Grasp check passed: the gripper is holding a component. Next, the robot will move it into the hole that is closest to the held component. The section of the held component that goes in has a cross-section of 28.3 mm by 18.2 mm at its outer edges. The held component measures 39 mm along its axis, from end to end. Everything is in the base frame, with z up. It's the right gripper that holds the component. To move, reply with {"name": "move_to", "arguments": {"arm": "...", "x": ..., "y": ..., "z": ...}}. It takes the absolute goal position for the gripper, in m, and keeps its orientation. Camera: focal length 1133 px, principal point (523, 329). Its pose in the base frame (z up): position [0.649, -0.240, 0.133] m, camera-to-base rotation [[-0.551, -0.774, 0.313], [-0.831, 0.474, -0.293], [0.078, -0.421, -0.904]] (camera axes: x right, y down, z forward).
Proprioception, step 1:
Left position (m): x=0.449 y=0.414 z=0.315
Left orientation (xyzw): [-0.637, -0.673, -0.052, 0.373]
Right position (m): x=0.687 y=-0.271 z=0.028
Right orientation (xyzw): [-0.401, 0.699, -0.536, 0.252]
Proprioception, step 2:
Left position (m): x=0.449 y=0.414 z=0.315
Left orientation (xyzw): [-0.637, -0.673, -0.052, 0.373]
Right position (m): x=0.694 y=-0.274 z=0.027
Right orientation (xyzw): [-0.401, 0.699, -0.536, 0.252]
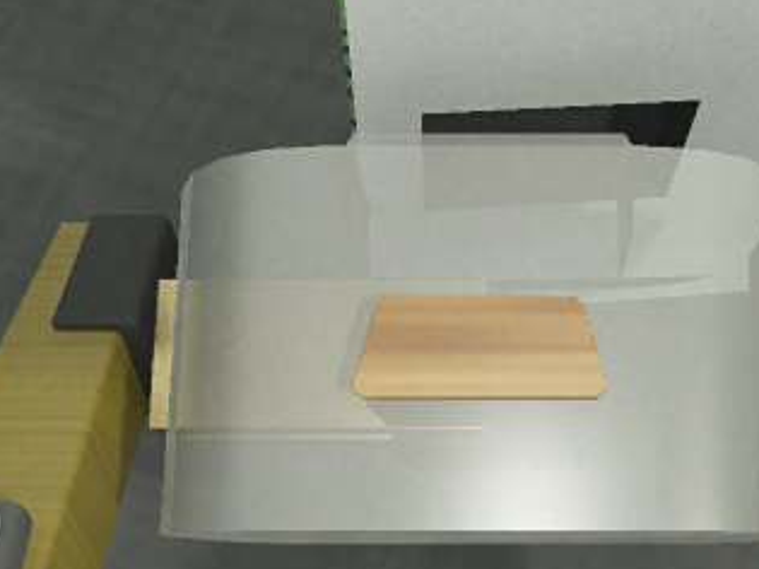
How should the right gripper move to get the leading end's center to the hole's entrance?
{"name": "move_to", "arguments": {"arm": "right", "x": 0.694, "y": -0.283, "z": 0.022}}

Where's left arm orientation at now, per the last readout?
[-0.637, -0.673, -0.052, 0.373]
